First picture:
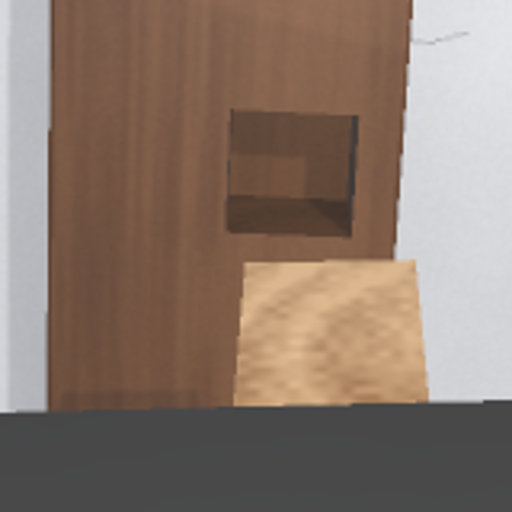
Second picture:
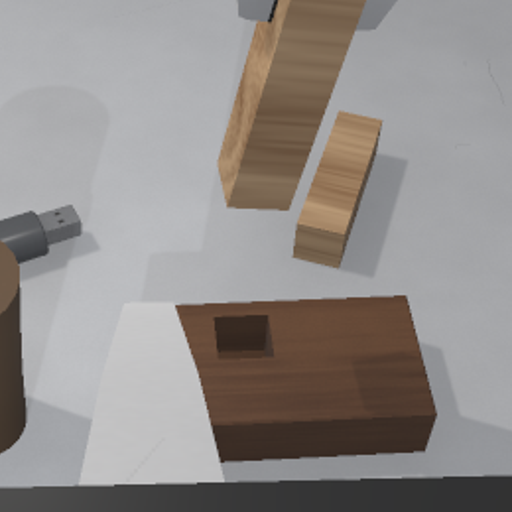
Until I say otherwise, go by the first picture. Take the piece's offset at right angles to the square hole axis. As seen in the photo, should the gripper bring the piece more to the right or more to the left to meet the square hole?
It should bring it more to the left.

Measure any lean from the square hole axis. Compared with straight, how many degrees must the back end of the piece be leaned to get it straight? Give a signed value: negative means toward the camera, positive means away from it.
-10°

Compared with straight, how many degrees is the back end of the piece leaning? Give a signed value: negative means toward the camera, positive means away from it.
+10°

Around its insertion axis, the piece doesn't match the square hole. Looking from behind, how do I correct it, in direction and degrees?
Clockwise by 4°
